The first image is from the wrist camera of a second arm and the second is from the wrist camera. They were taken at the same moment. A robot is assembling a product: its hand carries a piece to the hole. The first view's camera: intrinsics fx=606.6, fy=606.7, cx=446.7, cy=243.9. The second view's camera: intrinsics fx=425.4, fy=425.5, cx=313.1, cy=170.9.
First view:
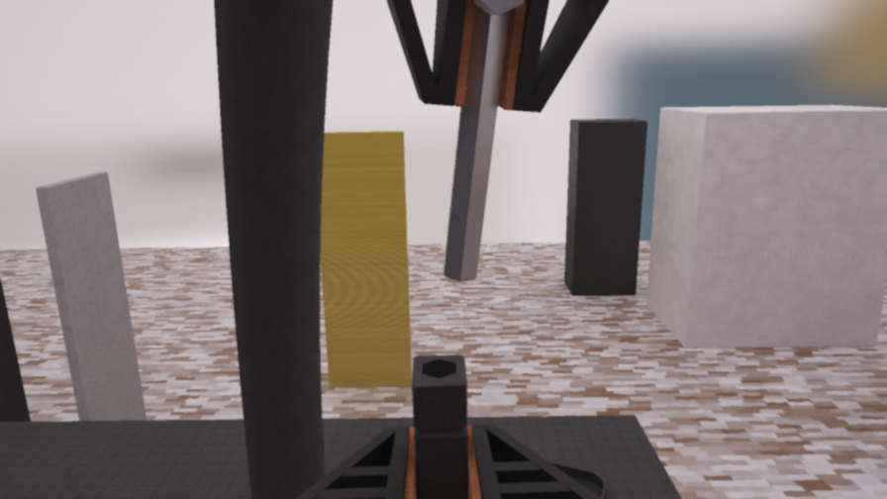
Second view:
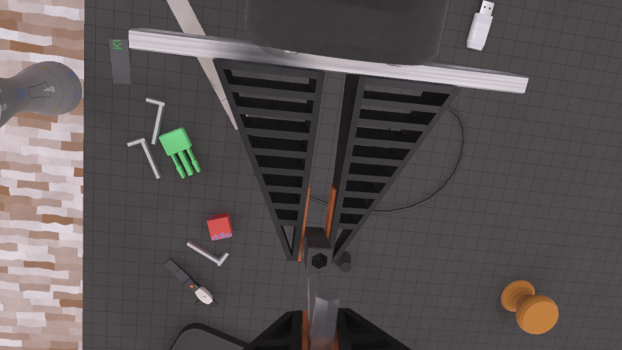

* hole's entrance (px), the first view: [439, 368]
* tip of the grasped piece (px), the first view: [459, 274]
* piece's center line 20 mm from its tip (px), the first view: [474, 145]
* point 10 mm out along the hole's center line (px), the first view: [437, 311]
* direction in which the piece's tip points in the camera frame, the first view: [-0.10, 0.93, 0.35]
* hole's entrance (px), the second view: [319, 260]
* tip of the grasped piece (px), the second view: [316, 280]
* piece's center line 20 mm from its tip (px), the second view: [317, 310]
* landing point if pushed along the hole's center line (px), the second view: [310, 258]
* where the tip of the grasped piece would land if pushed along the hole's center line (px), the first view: [460, 369]
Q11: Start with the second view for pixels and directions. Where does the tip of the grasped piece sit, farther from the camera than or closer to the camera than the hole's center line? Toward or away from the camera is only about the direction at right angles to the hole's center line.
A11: closer
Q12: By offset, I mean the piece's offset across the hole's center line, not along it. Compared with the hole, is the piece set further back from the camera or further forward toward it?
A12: Further forward
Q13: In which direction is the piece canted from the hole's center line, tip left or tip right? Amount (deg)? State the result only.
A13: 5 deg right
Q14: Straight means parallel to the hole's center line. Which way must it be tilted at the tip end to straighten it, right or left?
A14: left
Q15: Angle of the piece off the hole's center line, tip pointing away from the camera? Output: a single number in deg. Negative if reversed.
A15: 5
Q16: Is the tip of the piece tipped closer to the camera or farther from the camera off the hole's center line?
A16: farther
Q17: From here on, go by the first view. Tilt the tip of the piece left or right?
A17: Right
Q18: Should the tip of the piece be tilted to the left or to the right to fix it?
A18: The tip should be tilted to the right.
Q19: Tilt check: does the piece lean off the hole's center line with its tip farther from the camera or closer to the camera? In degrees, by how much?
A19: 3 deg farther
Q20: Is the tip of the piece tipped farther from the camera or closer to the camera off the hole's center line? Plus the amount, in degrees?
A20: 3 deg farther
